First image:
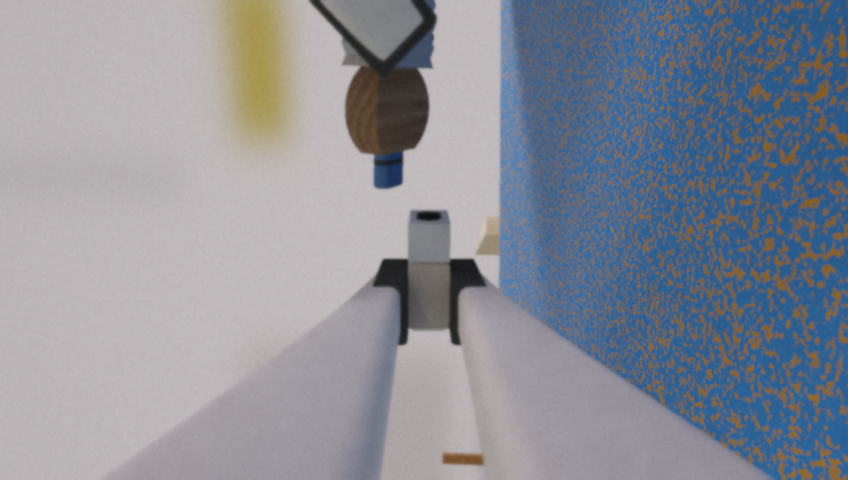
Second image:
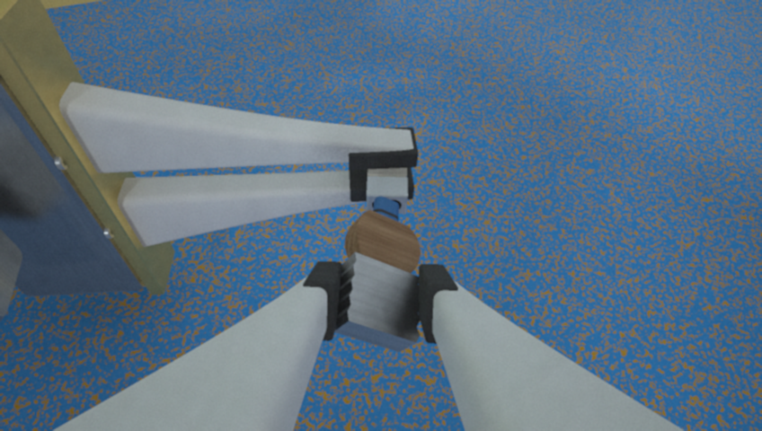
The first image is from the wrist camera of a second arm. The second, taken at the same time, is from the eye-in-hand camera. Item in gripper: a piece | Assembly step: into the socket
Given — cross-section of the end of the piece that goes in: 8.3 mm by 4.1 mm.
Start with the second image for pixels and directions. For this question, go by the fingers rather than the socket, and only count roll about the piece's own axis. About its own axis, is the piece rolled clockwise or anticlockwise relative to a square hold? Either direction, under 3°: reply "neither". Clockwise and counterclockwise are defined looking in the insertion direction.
clockwise

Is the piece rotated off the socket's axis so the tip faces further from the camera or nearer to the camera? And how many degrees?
nearer, 2°

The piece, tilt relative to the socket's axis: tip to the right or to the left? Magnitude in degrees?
right, 3°

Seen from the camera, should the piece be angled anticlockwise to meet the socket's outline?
Yes

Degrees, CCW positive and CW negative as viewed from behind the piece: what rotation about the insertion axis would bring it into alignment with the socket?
30°

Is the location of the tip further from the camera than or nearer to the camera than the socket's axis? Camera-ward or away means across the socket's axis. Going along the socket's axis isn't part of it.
nearer

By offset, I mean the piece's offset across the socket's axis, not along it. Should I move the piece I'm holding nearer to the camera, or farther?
I should move it farther.

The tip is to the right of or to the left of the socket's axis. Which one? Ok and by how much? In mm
0.0 mm

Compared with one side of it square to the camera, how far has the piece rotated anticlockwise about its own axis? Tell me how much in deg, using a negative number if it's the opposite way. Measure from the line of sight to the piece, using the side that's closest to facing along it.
-28
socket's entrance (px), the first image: (428,215)
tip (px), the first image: (388,185)
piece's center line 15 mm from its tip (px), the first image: (389,116)
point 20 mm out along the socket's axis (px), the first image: (429,124)
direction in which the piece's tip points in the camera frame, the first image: [-0.04, 0.95, 0.31]
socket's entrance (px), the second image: (386,205)
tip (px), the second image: (386,202)
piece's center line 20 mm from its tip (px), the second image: (382,257)
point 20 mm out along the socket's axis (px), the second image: (386,254)
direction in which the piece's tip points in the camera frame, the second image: [0.07, -0.78, 0.62]
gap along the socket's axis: 6.9 mm
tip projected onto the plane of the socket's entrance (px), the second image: (386,186)
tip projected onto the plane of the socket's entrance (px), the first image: (389,216)

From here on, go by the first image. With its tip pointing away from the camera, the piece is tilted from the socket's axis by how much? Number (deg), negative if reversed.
+3

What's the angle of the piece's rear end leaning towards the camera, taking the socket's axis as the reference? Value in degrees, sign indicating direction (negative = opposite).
+3
